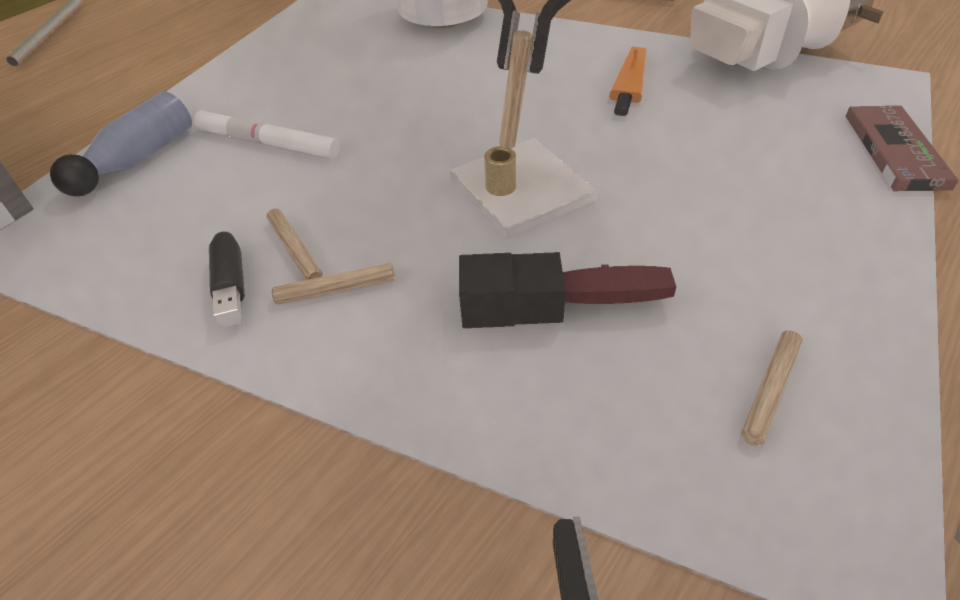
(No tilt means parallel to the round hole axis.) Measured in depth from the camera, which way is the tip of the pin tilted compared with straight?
Toward the camera
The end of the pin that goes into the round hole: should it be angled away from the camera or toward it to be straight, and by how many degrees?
Away from the camera, 4.0°
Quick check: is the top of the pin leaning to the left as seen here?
No.
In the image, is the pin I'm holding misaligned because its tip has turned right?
No
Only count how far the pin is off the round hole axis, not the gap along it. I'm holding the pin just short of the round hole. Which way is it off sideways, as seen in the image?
Right.
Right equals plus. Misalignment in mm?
2.8 mm
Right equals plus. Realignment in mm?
-2.8 mm
